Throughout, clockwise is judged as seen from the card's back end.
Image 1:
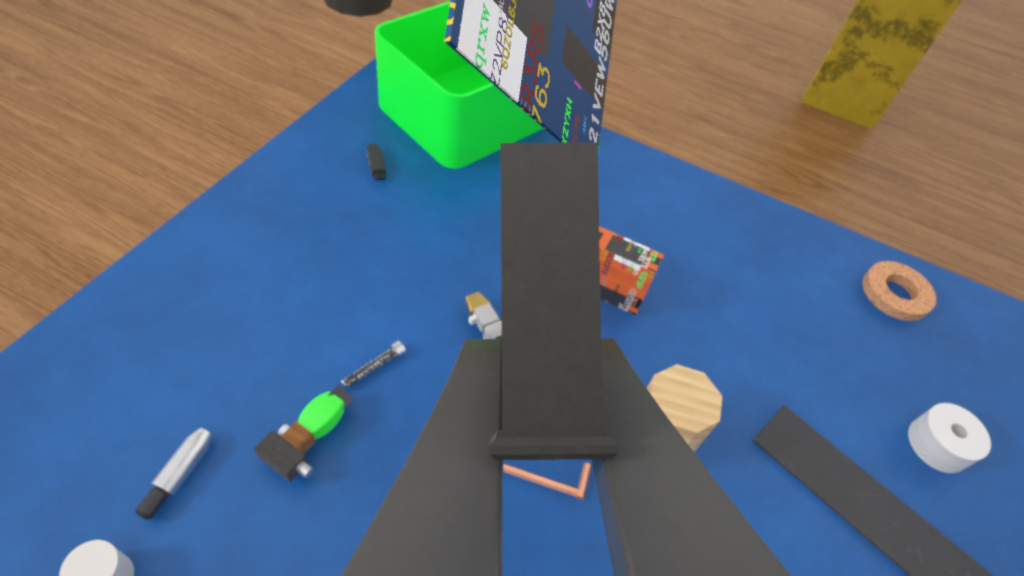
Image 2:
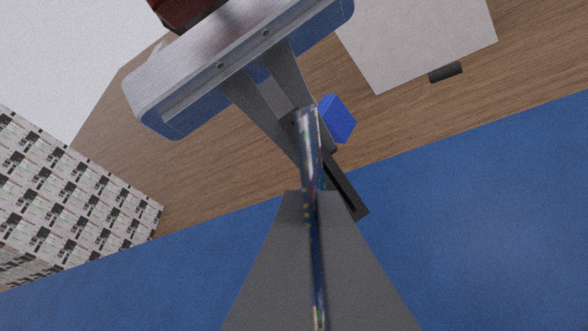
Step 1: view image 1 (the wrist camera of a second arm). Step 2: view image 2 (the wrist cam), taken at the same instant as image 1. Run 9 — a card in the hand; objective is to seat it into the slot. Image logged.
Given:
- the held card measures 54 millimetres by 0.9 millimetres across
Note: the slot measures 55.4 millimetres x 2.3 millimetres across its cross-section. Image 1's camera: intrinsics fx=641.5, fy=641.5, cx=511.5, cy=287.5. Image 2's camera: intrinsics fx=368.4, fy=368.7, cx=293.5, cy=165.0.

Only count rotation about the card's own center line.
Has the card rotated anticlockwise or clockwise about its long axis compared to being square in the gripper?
Anticlockwise
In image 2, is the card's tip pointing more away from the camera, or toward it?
Away
